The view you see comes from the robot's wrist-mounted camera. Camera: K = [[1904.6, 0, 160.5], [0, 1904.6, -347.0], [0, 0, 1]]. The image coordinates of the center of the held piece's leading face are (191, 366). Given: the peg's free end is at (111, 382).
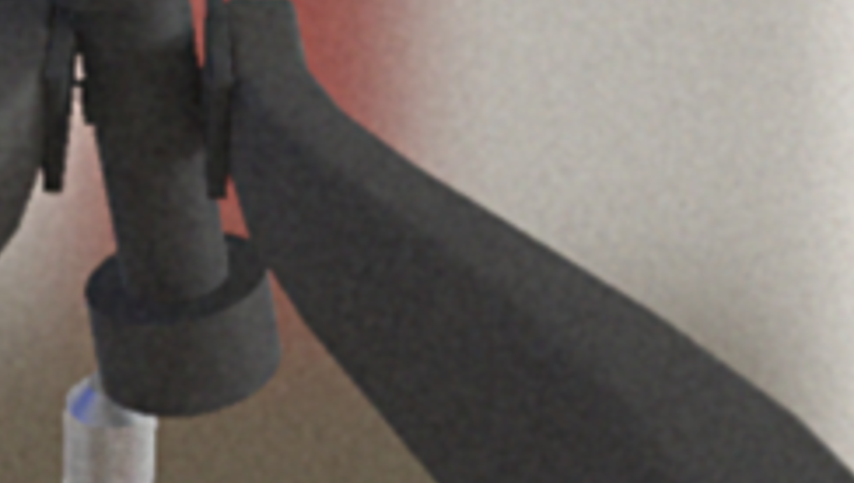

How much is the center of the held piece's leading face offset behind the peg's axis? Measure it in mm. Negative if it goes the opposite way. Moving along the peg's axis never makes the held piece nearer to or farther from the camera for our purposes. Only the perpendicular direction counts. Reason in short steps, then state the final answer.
Leading end at (191, 366), peg at (111, 382)
Gap along the axis ≈ 3.2 mm
Pushed straight on, it lands at (189, 399)
Its miss has a component of 13.7 px toward the viewer
Scale that way ≈ 6.49 px/mm
Offset = 13.7 / 6.49 = 2.1 mm
So: -2.1

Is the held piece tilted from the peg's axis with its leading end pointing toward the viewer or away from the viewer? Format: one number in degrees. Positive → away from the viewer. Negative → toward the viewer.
-1

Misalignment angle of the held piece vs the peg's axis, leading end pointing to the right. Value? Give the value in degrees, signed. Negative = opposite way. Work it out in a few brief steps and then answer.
Leading end at (191, 366)
30 mm back along its center line: (137, 47)
If it were straight, that would be at (203, 46)
The difference has a component of 66.5 px to the left
At about 11.76 px/mm, that's 66.5 / 11.76 = 5.7 mm
Its back end leans asin(5.7 / 30) = 11° that way, so its leading end points to the right
So: 11
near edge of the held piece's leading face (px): (190, 419)
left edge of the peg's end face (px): (87, 381)
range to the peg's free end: 18.2 cm
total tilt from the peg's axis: 11°
